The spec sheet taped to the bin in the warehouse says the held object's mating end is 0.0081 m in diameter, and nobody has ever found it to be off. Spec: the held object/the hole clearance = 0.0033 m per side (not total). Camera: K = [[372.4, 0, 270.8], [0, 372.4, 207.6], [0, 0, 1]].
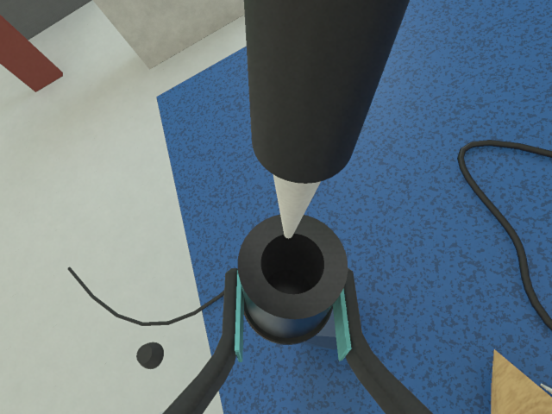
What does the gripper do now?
It's lined up and straight, so slide it straight in.
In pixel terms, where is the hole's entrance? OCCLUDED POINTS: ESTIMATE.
[292, 262]
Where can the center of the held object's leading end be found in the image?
[288, 234]
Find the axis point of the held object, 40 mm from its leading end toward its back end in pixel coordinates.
[312, 72]
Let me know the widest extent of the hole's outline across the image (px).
64 px
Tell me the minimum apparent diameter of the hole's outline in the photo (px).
60 px
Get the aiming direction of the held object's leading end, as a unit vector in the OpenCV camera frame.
[-0.01, 0.43, 0.90]
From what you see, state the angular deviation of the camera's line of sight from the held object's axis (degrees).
21.9°
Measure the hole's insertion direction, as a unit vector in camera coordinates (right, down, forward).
[0.00, 0.45, 0.89]
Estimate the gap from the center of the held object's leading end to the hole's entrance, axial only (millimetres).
17.4 mm
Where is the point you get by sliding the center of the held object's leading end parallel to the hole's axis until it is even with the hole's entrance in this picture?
[285, 263]
